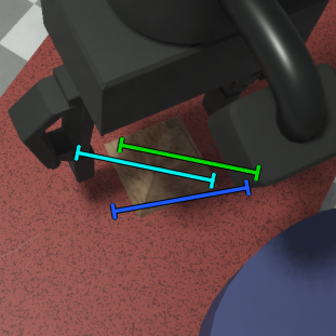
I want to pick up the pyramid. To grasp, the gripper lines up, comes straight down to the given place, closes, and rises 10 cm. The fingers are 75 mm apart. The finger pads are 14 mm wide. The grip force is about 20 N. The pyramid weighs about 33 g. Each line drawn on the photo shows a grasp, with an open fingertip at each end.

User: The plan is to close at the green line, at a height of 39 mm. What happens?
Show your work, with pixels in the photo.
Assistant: Open fingertips: [120, 145] and [257, 172]
Way in: clear.
The fingers overlap it by 15 mm from their tips.
They meet a corner or a slope.
That's too steep for friction to hold.
Answer: It slips out as the fingers close.
